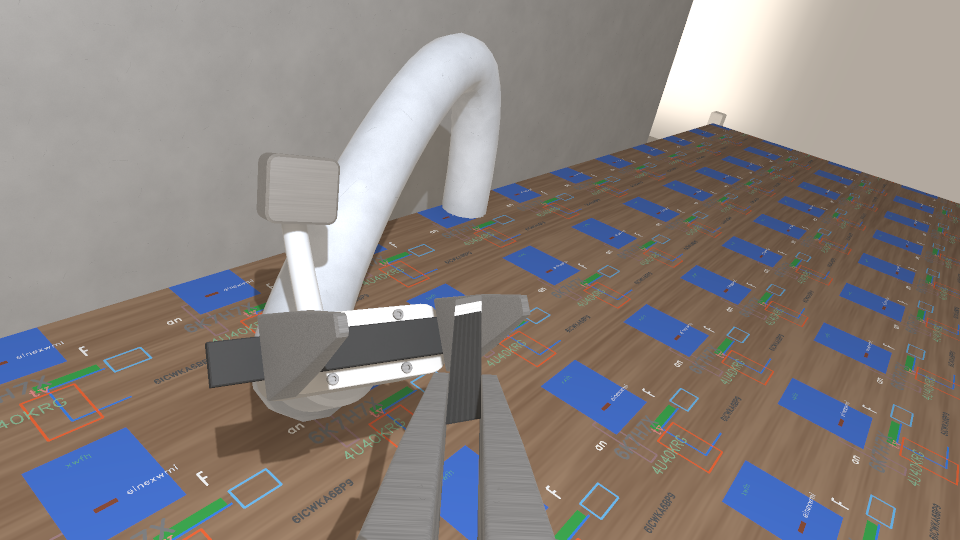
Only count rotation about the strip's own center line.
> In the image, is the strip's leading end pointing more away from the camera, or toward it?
away
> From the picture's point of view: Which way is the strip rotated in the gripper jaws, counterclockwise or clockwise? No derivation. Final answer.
counterclockwise
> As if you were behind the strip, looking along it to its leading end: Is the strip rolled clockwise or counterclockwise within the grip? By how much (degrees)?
counterclockwise, 15.5°
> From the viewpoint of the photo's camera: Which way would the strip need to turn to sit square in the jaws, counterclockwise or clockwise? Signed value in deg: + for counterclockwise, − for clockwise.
-15.5
